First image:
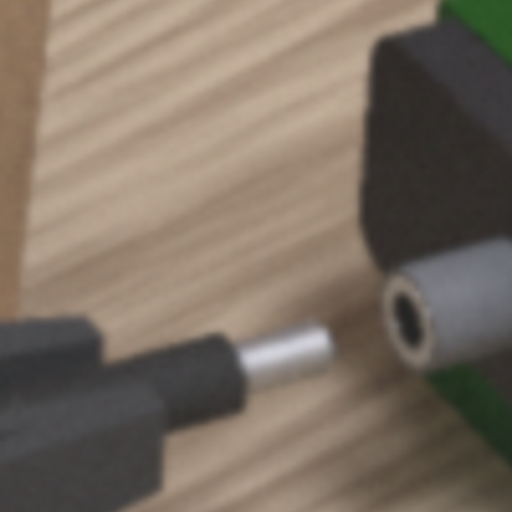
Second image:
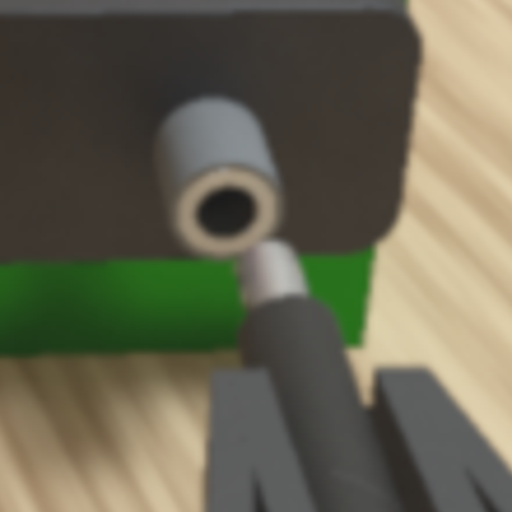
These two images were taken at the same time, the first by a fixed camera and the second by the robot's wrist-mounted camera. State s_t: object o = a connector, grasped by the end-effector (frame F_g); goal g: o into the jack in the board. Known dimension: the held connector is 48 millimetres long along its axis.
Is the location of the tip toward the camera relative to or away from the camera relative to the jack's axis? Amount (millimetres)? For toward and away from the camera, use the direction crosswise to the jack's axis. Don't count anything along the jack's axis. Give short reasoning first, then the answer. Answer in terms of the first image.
The first image: tip at [325, 345], jack at [408, 321]
The second image: tip at [264, 262], jack at [226, 212]
Let g be the gap along the axis, d the offset away from the first image's camera, and s the offset downward in the first image
s ≈ 0.0 mm
In the first image it looks 8.5 mm out along the axis: 0.9 g + 0.44 d = 8.5
In the second image it looks 2.0 mm across the axis (right is positive): -0.92 d + 0.39 s = 2.0
Solving: g = 10.5 mm, d = -2.2 mm
Answer: Toward, 2.2 mm
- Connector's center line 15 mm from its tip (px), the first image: [190, 383]
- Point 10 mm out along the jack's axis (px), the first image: [320, 346]
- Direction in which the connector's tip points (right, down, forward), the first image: [0.93, -0.26, 0.28]
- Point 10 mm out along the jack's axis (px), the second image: [244, 272]
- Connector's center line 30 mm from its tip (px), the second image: [333, 485]
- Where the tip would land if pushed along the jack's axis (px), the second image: [245, 199]
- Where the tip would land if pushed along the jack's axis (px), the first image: [417, 318]

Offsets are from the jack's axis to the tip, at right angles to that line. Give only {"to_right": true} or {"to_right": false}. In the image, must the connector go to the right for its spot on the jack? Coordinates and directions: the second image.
{"to_right": false}

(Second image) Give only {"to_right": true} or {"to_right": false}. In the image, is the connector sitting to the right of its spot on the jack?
{"to_right": true}
